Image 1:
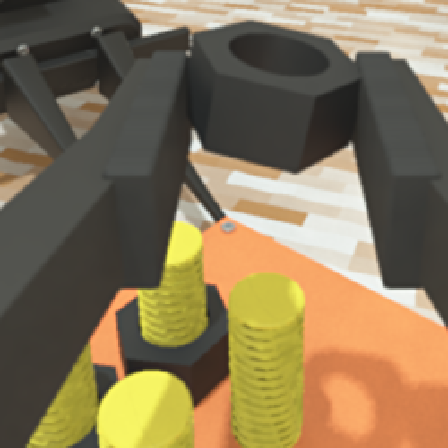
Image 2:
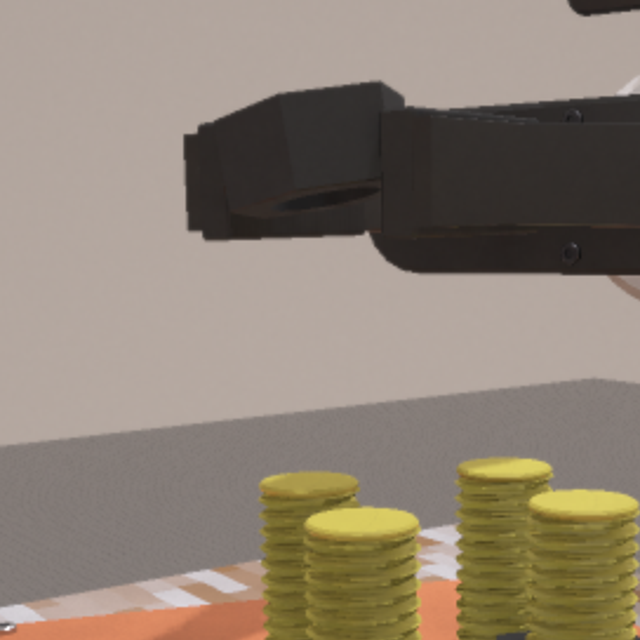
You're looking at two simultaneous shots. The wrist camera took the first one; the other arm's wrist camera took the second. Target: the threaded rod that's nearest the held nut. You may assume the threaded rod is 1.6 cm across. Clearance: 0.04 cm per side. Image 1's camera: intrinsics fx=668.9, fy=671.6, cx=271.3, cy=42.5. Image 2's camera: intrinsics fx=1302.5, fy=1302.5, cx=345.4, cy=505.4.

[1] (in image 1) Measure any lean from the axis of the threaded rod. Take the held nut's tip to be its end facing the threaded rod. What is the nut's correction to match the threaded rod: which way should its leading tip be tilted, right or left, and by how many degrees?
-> Right, 11 degrees
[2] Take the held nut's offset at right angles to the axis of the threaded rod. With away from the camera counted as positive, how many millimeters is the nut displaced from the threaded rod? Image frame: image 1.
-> -5.9 mm
